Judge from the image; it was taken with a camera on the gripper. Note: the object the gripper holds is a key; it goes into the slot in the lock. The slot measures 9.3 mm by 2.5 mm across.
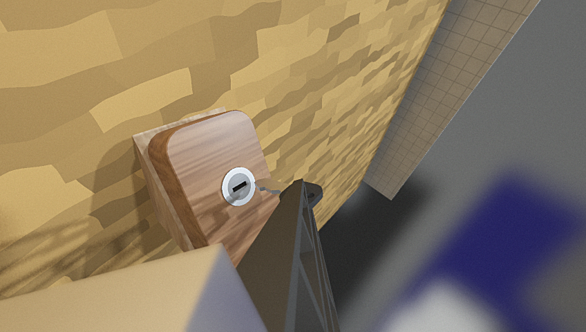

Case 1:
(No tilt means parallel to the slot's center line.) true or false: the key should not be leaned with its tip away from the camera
false
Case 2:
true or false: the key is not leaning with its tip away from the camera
true
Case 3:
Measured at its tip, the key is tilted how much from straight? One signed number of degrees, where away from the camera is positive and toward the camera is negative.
-9°
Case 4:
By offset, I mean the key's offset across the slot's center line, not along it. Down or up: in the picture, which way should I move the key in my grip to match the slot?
down
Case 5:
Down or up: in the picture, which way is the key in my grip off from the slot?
up
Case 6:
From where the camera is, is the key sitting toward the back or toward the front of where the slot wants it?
back
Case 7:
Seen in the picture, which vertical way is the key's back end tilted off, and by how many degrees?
Down, 6°
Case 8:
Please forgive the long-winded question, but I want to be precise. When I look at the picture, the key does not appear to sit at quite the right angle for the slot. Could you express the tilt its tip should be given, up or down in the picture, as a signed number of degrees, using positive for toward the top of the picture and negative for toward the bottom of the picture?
-6°
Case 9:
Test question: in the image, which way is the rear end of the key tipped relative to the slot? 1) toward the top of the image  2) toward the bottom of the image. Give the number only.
2
